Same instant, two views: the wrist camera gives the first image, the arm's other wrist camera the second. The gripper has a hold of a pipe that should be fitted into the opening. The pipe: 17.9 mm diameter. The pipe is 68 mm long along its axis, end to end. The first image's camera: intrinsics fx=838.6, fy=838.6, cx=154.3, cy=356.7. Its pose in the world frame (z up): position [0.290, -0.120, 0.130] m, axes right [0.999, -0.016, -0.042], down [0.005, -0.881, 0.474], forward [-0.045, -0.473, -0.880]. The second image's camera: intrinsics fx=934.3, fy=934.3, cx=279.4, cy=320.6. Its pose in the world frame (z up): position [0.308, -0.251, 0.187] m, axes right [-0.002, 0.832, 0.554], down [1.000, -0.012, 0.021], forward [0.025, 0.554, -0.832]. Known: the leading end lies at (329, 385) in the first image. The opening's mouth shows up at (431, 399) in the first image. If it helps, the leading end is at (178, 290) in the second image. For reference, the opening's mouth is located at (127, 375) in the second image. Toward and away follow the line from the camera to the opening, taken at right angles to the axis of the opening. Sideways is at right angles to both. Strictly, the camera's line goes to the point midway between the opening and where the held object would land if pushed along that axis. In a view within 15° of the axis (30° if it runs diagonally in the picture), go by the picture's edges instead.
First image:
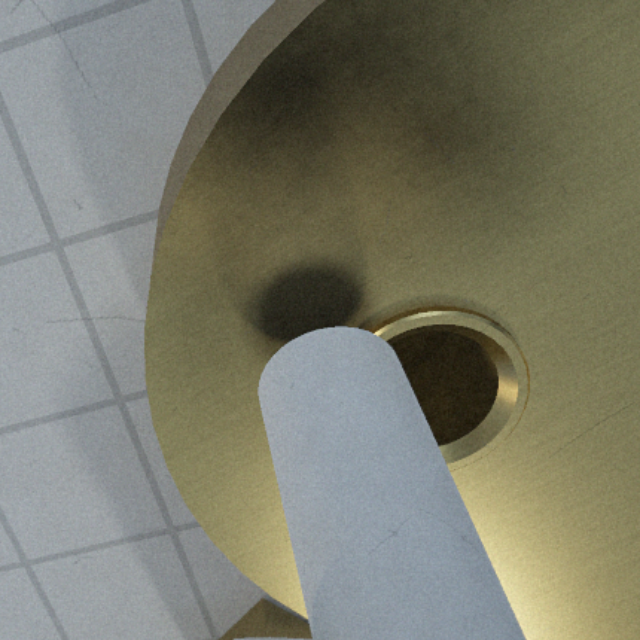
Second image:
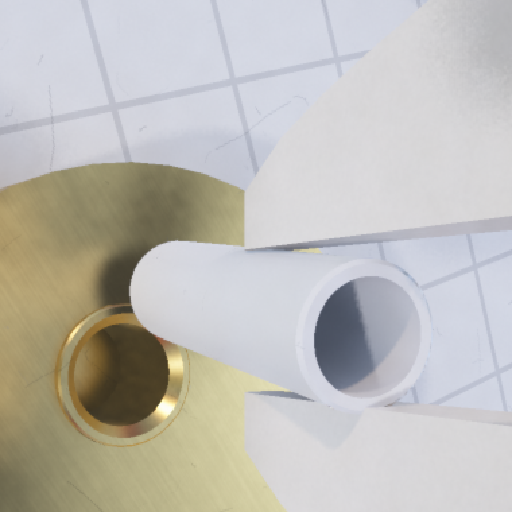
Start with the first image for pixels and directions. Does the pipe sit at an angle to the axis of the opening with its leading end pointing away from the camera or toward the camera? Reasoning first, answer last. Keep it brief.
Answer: Leading end at (329, 385)
30 mm back along its center line: (394, 580)
If it were straight, that would be at (374, 545)
The difference has a component of 42.6 px away from the camera
At about 8.05 px/mm, that's 42.6 / 8.05 = 5.3 mm
Its back end leans asin(5.3 / 30) = 10° that way, so its leading end points toward the camera
Answer: toward
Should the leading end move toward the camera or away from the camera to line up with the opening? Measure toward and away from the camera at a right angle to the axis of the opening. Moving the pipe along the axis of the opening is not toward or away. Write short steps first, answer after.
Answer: The first image: leading end at (329, 385), opening at (431, 399)
The second image: leading end at (178, 290), opening at (127, 375)
Let g be the gap along the axis, d the offset away from the first image's camera, and s the offset to the right in the first image
s ≈ -11.5 mm
In the first image it looks -6.5 mm out along the axis: 0.56 g + 0.82 d + 0.07 s = -6.5
In the second image it looks 6.3 mm out along the axis: 0.42 g - 0.74 d + 0.52 s = 6.3
Solving: g = 7.7 mm, d = -12.2 mm
Answer: away
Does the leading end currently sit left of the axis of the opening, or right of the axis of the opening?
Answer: left
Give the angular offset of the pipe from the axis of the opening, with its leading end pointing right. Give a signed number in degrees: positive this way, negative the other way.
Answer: -1
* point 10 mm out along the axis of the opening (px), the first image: (451, 440)
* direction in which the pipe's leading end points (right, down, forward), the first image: [-0.05, -0.60, 0.80]
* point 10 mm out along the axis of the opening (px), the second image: (151, 379)
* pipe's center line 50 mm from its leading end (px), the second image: (300, 320)
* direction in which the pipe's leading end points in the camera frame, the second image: [-0.42, -0.11, 0.90]
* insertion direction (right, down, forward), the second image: [-0.55, -0.02, 0.83]
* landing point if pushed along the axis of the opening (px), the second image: (159, 291)
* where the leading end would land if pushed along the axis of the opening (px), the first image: (321, 356)
